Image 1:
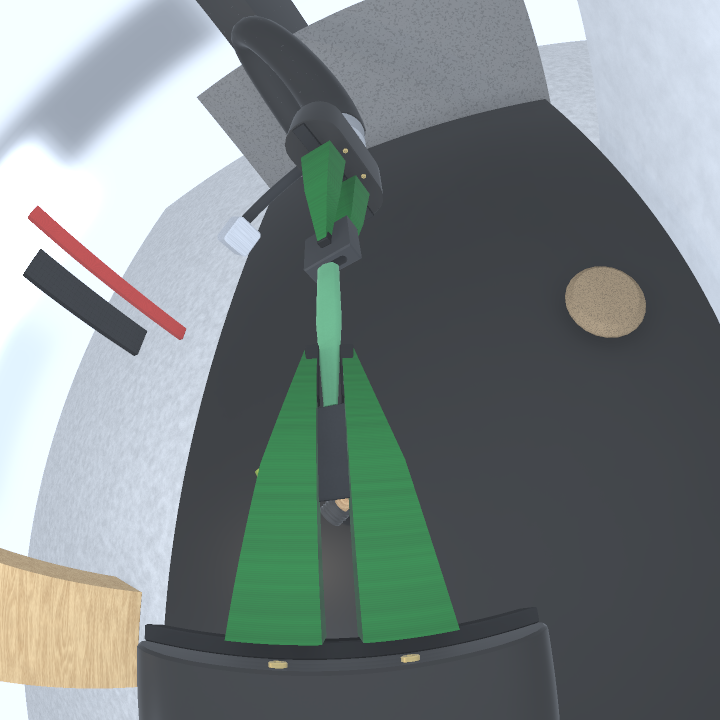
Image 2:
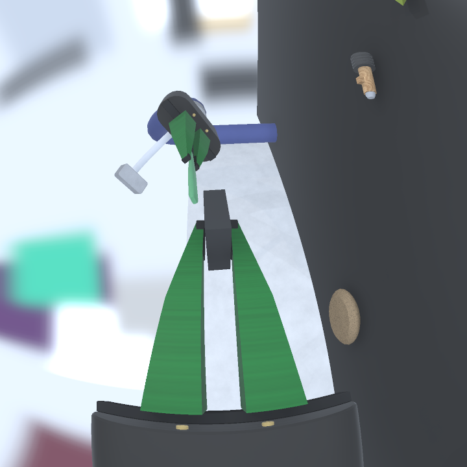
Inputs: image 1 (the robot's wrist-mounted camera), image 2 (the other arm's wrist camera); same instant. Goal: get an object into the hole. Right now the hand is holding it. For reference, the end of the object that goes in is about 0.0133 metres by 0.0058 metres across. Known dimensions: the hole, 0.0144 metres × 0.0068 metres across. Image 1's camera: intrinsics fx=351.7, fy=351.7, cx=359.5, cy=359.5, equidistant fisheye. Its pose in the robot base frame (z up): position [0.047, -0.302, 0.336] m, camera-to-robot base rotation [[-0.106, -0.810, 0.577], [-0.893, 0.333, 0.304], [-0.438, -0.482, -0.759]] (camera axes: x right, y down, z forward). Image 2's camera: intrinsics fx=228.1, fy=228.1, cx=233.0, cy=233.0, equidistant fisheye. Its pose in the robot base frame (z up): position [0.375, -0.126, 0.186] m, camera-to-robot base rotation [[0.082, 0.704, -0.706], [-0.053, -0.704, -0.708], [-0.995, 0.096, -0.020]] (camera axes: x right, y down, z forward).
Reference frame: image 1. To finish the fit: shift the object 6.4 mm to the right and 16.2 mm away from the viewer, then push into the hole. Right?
No. Swing the object's back end 2.6° away from the viewer, pivoting on its leading end. Turn it 17.0° anticlockwise, as seen from its back end. Then make that move, and push it straight in.

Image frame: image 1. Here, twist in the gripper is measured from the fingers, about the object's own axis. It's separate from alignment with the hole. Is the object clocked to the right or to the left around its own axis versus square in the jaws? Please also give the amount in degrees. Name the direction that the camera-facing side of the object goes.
17.3° left
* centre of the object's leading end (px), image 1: (328, 265)
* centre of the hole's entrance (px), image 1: (337, 262)
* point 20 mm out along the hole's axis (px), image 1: (339, 280)
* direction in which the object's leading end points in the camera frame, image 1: [-0.07, -0.76, 0.64]
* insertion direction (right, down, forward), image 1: [-0.09, -0.79, 0.61]
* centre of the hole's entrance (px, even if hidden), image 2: (215, 214)
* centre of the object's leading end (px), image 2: (193, 200)
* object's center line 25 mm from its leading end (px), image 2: (192, 185)
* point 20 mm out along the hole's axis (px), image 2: (213, 199)
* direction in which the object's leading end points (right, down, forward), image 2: [0.17, 0.69, -0.71]
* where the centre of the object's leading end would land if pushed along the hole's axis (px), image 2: (193, 219)
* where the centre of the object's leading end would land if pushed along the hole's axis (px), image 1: (327, 243)

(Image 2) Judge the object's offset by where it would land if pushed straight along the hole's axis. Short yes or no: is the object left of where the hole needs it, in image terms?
Yes

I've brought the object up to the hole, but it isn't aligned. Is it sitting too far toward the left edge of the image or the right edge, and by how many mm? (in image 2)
The left edge, 17.1 mm

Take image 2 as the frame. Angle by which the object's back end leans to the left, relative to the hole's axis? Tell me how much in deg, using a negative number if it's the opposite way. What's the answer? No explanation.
+2.6

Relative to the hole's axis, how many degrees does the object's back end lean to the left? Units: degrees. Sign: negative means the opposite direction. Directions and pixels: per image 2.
+2.6
